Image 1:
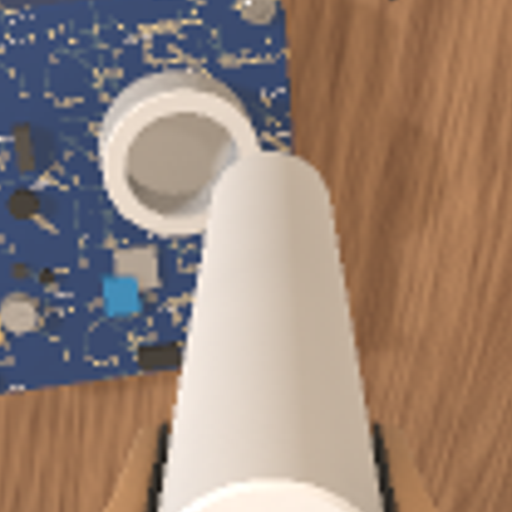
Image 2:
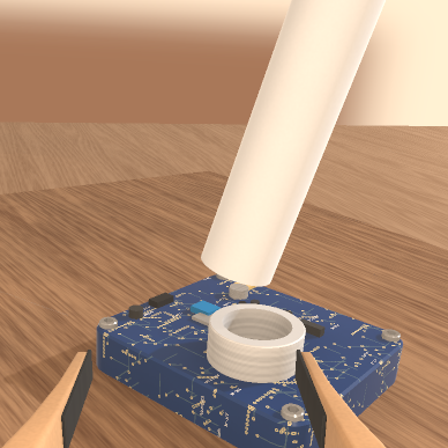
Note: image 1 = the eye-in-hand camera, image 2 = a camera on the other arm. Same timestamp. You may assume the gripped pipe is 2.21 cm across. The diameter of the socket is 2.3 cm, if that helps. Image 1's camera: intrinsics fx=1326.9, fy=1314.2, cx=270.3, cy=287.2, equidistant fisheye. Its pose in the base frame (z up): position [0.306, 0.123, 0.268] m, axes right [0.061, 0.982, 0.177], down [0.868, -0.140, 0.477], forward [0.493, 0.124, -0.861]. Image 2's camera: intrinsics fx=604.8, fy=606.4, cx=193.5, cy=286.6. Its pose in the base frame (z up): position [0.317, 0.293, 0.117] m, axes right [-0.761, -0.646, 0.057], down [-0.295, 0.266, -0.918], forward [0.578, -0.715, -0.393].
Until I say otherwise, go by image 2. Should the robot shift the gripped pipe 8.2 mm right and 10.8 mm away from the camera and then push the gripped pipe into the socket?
No. Tilt the gripped pipe's tail end 14.7 degrees left, pivoting on its leading end. Then make that move, and guide it straight in.
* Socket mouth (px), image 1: x=182, y=165
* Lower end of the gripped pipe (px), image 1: x=270, y=209
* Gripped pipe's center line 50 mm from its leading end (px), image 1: x=270, y=294
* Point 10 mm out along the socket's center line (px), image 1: x=188, y=186
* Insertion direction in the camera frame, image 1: [-0.18, -0.48, 0.86]
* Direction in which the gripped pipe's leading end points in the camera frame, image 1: [0.00, -0.31, 0.95]
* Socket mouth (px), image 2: x=257, y=323
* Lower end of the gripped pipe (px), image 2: x=236, y=268
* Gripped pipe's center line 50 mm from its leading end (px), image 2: x=299, y=101
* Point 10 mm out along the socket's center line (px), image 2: x=260, y=295
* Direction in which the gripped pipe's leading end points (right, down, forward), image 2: [-0.31, 0.87, 0.38]
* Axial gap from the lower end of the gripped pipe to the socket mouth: 22.7 mm
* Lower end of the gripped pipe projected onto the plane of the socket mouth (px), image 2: x=230, y=336
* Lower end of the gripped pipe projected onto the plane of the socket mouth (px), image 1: x=250, y=161
